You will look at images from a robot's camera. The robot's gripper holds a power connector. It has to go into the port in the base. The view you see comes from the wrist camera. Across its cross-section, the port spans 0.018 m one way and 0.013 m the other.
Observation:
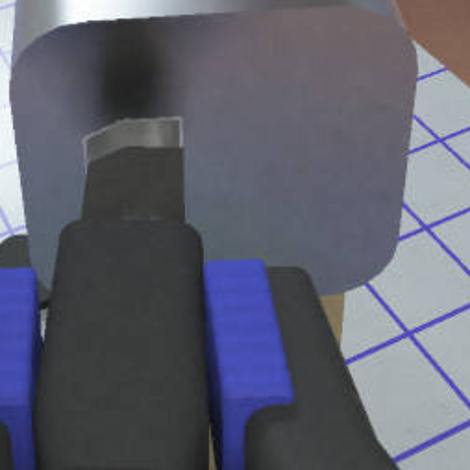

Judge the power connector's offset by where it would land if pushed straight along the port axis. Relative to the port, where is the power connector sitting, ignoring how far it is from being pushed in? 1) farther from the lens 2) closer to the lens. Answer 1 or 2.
2
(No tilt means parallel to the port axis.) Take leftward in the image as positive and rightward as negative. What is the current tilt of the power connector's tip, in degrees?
-4°
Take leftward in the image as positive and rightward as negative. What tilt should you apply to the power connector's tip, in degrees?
4°
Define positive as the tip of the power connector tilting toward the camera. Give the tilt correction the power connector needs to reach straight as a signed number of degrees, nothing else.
10
